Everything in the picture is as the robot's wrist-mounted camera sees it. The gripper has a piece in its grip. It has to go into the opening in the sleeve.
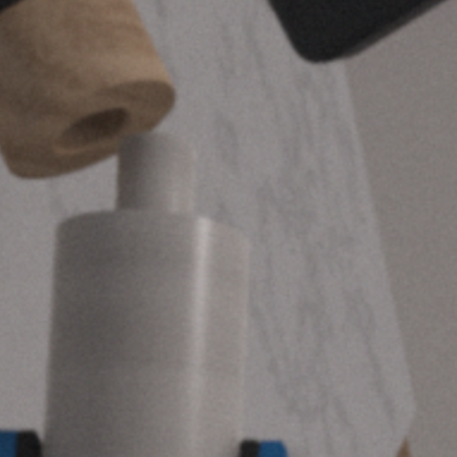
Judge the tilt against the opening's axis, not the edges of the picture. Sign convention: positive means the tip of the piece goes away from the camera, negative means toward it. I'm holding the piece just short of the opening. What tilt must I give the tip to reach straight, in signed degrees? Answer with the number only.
-3.2
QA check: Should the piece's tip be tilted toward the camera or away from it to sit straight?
The tip should be tilted 3.2° toward the camera.
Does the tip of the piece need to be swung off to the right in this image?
No.
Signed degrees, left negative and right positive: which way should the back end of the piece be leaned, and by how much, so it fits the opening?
+27.8°
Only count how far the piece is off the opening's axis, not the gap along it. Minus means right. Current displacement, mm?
-4.6 mm
